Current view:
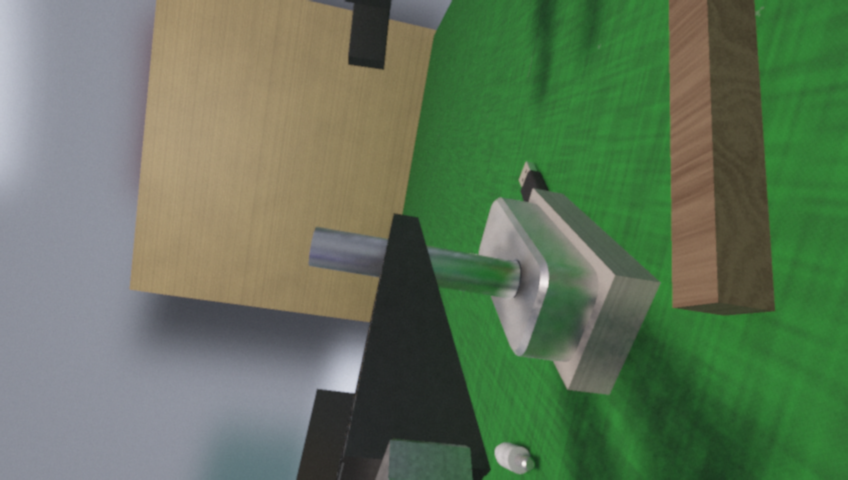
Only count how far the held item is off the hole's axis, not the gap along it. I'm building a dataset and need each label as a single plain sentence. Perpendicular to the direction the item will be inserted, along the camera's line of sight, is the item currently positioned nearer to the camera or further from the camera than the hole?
It is positioned nearer to the camera.

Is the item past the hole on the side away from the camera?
No

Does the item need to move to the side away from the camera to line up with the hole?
Yes
